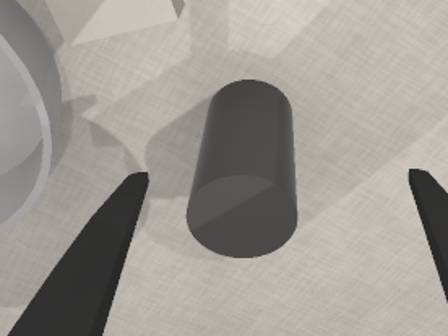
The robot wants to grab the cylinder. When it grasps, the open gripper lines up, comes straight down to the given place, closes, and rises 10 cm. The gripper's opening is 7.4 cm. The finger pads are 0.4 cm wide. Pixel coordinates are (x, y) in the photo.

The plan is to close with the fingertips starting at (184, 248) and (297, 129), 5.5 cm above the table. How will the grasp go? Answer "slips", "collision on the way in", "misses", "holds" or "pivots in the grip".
holds
